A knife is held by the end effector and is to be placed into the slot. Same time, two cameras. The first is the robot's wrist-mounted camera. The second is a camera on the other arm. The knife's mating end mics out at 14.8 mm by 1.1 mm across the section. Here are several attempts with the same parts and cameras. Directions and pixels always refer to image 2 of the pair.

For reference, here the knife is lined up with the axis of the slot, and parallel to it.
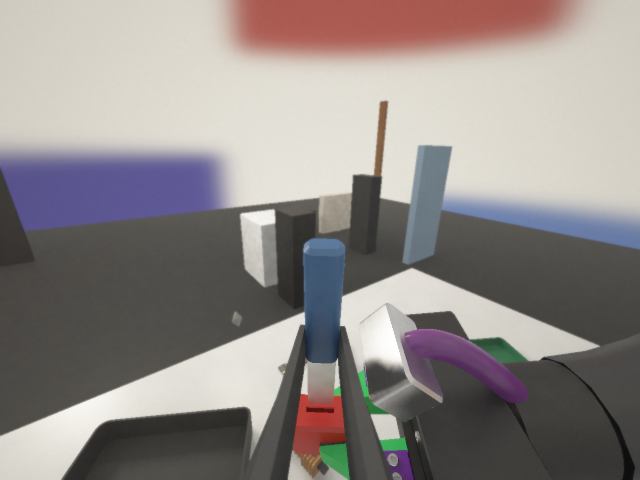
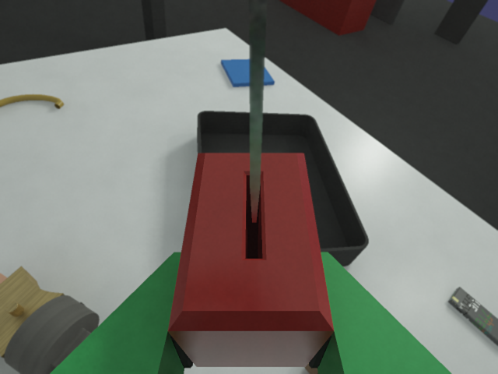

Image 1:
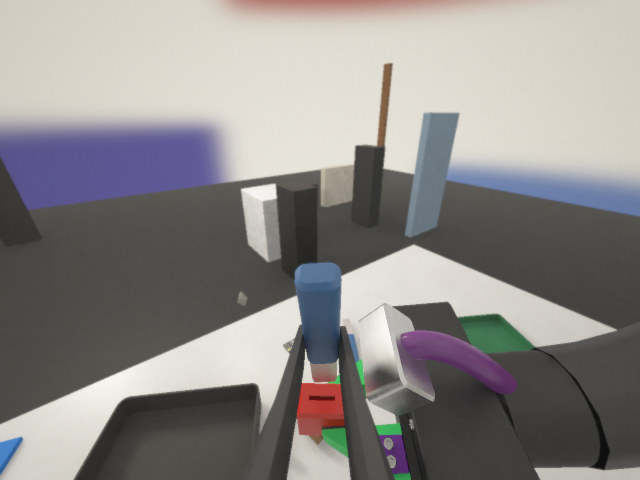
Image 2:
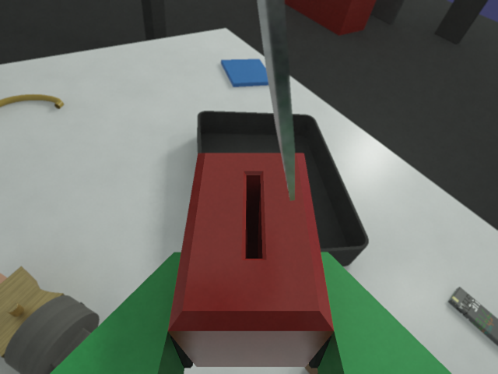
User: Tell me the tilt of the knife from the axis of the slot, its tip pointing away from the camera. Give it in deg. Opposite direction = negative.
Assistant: -1
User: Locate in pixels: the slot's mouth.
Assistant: (253, 210)
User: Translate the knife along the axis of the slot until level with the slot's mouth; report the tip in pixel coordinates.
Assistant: (277, 218)

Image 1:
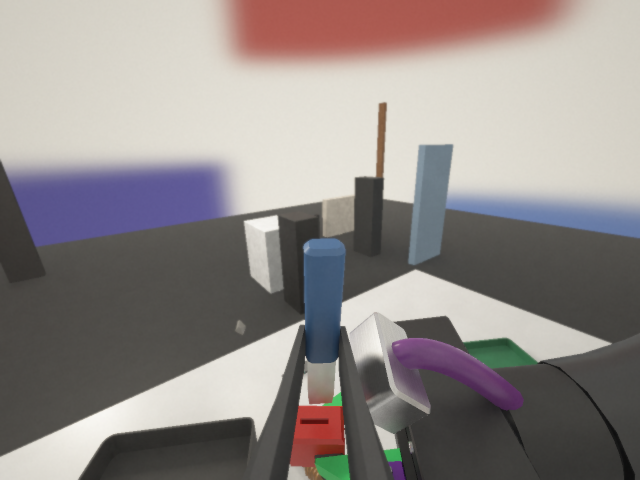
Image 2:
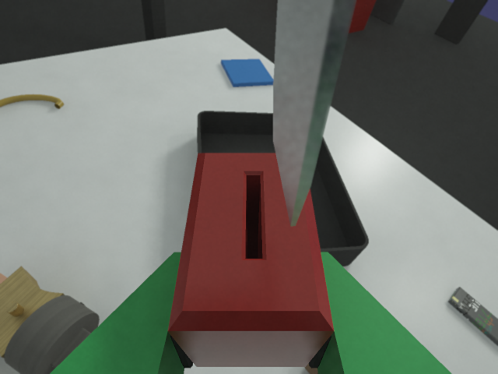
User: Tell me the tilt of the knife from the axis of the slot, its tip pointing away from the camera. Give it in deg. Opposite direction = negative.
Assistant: +3
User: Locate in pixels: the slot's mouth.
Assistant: (253, 210)
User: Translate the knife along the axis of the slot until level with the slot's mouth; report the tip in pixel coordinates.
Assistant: (276, 231)

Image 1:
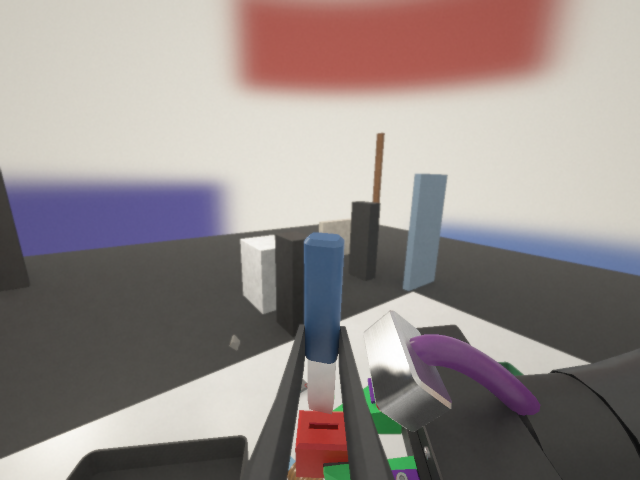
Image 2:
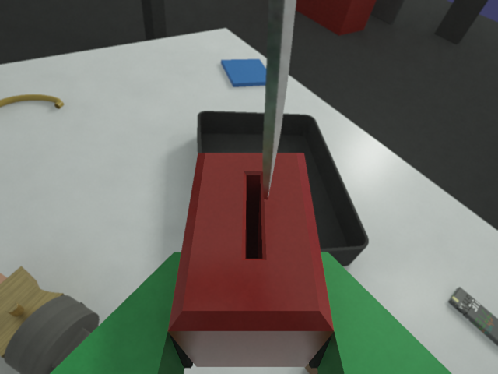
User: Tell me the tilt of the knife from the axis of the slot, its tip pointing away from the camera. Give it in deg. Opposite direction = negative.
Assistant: 0
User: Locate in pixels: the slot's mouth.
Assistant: (253, 210)
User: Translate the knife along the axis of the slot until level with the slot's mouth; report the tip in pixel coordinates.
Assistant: (269, 199)

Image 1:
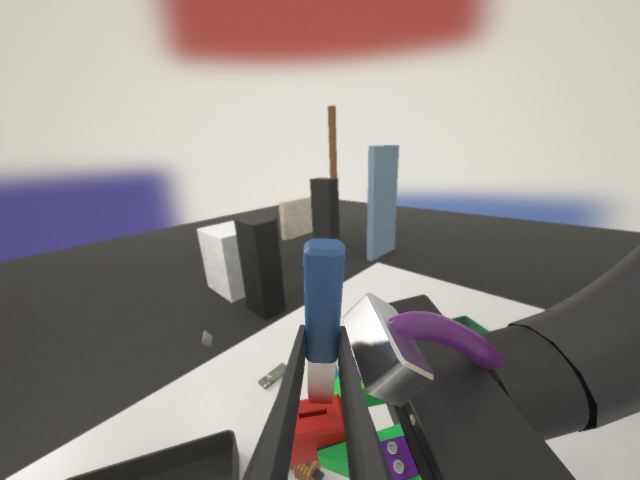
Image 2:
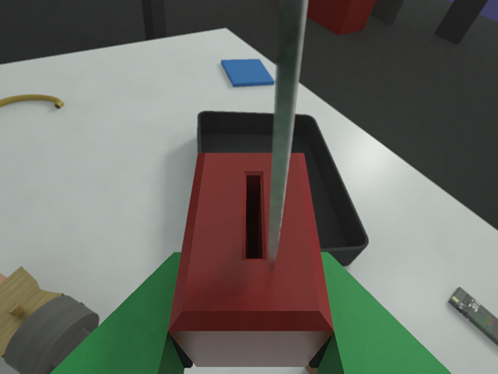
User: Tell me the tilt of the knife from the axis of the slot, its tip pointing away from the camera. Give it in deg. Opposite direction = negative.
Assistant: +2
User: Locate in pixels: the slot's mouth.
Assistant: (253, 210)
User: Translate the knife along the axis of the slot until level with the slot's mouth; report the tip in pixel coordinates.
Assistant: (276, 236)

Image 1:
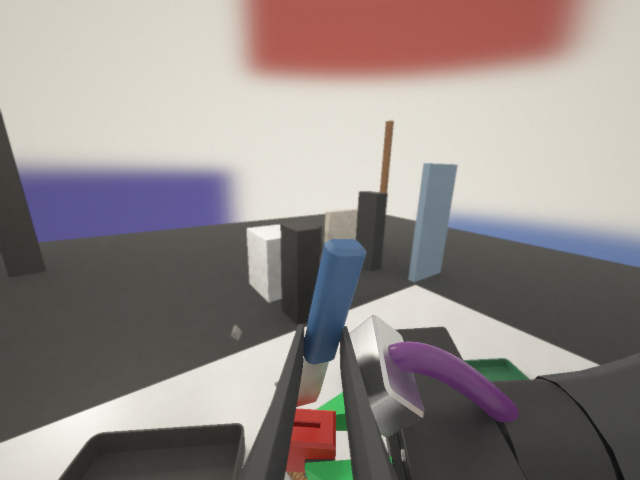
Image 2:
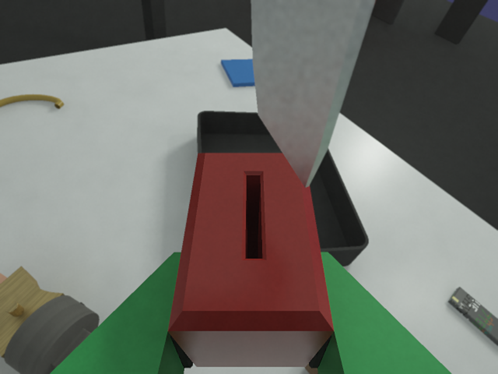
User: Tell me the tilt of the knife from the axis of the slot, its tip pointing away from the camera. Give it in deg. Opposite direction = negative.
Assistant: +10
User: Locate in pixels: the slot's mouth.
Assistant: (253, 210)
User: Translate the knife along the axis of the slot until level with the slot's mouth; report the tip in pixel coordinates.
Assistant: (275, 205)
